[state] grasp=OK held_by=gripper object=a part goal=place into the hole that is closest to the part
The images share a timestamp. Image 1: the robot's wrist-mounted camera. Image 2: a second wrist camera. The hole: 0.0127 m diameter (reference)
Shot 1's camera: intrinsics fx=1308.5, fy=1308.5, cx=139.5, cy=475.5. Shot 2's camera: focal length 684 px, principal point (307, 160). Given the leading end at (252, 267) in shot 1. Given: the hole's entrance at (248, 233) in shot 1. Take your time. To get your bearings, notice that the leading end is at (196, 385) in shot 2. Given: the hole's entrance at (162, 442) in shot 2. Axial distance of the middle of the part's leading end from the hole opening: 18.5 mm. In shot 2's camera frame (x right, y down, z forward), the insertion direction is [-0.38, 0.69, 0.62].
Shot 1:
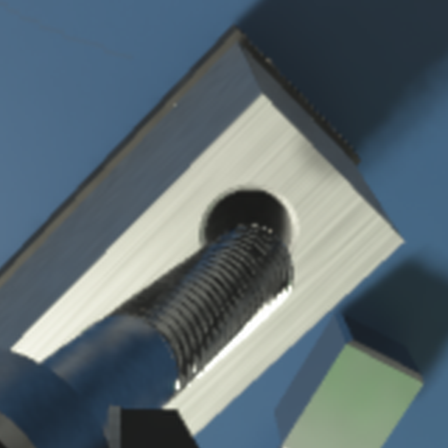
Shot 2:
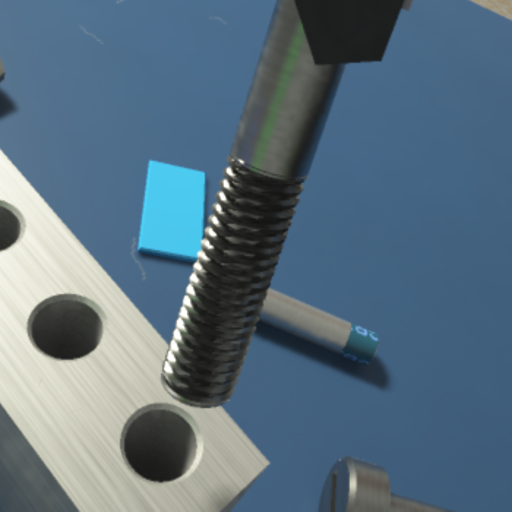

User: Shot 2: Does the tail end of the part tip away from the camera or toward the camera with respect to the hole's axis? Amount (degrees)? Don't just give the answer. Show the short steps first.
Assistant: If it were straight, the part would be seen about 32° from end-on
It's seen about 56° from end-on
Its tail end leans 56 - 32 = 24° away from the camera, so its leading end points toward the camera
Final answer: Away, 24 degrees

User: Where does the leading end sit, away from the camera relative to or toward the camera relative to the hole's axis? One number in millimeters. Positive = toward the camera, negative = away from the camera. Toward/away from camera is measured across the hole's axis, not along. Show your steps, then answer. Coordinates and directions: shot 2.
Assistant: Shot 2: leading end at (196, 385), hole at (162, 442)
Shot 1: leading end at (252, 267), hole at (248, 233)
Let g be the gap along the axis, d the offset away from shot 2's camera, and s the offset to the right in shot 2
s ≈ 0.2 mm
In shot 2 it looks 9.4 mm out along the axis: 0.46 g + 0.89 d = 9.4
In shot 1 it looks 4.4 mm out along the axis: 0.28 g - 0.61 d - 0.74 s = 4.4
Solving: g = 18.5 mm, d = 1.0 mm
Final answer: -1.0
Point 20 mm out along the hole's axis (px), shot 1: (260, 275)
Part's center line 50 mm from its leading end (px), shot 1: (75, 408)
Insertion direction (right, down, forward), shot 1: [0.00, -0.44, 0.90]
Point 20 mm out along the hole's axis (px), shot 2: (194, 385)
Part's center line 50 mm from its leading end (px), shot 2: (295, 82)
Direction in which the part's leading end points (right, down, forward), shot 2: [-0.31, 0.92, 0.25]
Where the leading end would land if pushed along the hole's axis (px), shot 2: (166, 437)
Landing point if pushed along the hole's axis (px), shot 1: (242, 229)
